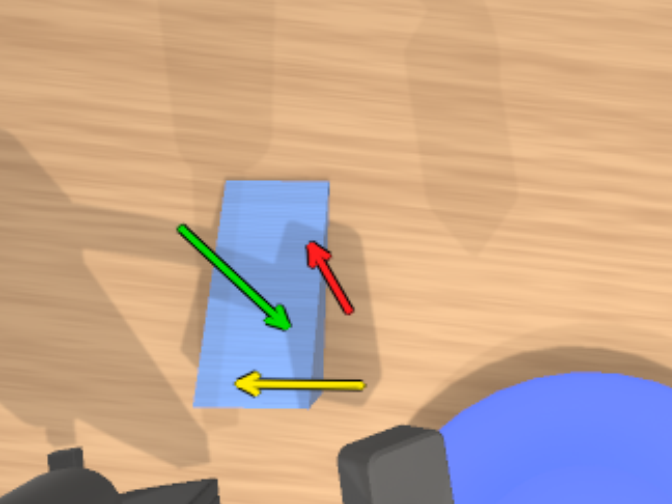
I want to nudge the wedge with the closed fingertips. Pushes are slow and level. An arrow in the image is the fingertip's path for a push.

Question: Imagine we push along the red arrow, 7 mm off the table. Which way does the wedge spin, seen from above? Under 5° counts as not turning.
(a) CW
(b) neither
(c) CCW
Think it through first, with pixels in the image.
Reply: The push goes from (348, 310) to (311, 246).
In the image, it goes mostly up.
The center of mass is at (267, 317).
The push's line passes right of the center of mass.
Pushing up, right of the center of mass, turns it counterclockwise.
Answer: c
